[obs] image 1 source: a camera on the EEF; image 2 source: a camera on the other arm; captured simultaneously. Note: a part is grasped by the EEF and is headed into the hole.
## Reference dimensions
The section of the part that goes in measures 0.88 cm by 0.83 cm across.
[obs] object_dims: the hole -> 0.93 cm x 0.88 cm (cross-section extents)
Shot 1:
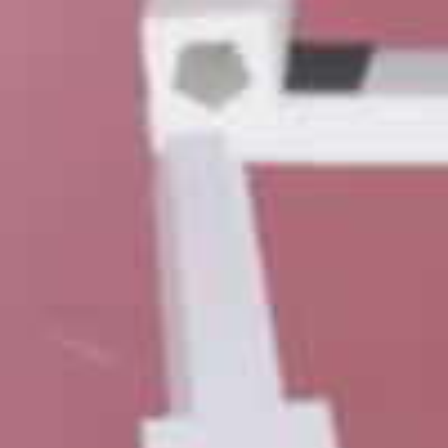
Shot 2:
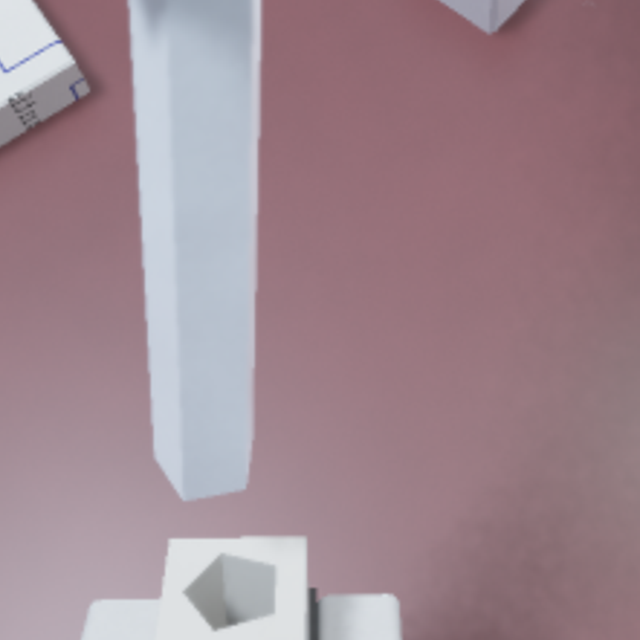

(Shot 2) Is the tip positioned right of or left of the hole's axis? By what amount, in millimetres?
left, 2 mm
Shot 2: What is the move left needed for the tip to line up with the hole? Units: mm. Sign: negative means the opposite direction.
-2
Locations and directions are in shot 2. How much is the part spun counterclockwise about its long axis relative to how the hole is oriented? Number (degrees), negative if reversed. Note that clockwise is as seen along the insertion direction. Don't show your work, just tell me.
-3
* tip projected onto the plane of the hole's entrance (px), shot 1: [212, 86]
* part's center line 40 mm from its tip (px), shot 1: [225, 388]
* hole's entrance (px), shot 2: [233, 590]
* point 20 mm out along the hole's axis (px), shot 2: [221, 426]
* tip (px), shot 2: [207, 462]
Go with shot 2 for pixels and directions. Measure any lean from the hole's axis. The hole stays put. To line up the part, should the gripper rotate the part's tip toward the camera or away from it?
Rotate the tip 9° toward the camera.
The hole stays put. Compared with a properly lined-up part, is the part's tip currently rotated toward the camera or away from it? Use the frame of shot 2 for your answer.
The tip is rotated 9° away from the camera.
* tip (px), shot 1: [197, 164]
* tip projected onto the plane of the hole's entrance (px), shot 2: [217, 590]
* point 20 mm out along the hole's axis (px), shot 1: [192, 172]
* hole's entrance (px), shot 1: [211, 73]
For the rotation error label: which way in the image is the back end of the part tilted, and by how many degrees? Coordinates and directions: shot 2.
Right, 2°
